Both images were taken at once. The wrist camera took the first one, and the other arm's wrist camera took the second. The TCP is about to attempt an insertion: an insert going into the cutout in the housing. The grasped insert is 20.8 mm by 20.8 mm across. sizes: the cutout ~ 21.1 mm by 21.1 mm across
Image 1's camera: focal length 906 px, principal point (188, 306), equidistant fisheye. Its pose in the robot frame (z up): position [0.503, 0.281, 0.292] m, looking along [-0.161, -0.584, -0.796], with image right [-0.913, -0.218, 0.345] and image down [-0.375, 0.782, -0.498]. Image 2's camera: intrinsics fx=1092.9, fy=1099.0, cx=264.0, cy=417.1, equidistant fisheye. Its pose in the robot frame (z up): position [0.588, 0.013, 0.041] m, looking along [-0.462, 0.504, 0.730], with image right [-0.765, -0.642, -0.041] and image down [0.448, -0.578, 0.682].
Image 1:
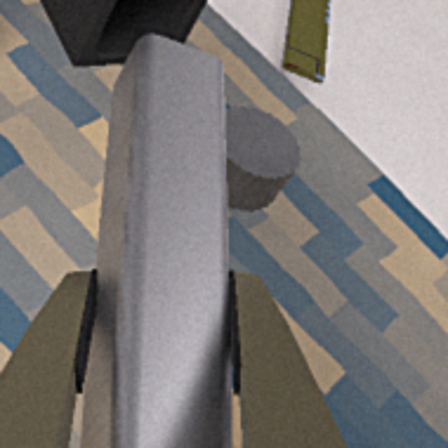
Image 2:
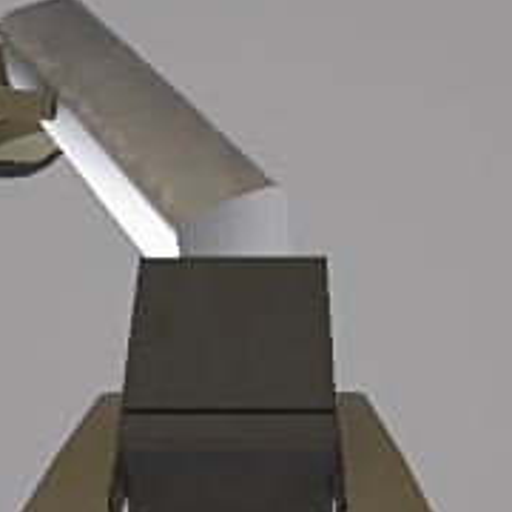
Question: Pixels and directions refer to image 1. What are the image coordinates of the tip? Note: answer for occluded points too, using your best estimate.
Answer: (167, 78)
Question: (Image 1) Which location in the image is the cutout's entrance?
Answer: (147, 22)
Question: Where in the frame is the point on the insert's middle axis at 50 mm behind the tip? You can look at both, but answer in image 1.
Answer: (161, 248)
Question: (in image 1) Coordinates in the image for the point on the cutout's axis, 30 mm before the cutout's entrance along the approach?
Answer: (202, 119)
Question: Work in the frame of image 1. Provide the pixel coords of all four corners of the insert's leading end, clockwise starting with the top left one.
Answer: (143, 29), (229, 61), (189, 123), (107, 95)
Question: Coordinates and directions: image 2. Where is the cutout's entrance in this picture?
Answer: (234, 323)
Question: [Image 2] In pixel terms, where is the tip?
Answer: (235, 250)
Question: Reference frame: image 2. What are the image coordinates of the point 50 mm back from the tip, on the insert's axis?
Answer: (122, 126)
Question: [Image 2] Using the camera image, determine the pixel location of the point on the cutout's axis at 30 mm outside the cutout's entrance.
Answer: (238, 212)
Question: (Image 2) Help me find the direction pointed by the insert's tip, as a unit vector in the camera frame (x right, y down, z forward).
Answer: [0.48, 0.61, -0.63]
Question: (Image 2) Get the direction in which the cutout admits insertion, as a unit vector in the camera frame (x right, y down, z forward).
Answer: [0.00, 0.73, -0.68]
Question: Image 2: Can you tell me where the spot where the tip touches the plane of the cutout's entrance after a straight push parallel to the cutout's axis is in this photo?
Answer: (233, 308)
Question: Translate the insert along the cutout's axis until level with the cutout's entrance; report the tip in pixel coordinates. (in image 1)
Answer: (141, 32)
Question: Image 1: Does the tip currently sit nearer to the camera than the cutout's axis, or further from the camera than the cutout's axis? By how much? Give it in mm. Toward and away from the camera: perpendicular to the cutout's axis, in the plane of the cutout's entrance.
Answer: Further, 2 mm
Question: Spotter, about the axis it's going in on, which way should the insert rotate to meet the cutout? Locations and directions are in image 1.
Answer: Counterclockwise
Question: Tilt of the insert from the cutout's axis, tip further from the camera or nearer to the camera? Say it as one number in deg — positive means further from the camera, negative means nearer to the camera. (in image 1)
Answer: 22
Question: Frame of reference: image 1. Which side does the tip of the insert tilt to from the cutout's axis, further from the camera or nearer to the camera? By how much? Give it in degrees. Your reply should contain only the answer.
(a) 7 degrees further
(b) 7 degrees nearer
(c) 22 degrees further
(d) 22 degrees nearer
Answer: c
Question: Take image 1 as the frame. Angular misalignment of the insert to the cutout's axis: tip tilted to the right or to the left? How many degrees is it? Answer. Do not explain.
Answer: Right, 19 degrees
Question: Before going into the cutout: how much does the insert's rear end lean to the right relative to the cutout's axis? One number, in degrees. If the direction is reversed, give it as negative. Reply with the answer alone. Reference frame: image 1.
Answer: -19
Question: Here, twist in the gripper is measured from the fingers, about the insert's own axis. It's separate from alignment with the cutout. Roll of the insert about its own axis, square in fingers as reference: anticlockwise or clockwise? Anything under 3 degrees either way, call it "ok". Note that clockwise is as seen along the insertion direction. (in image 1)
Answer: Clockwise
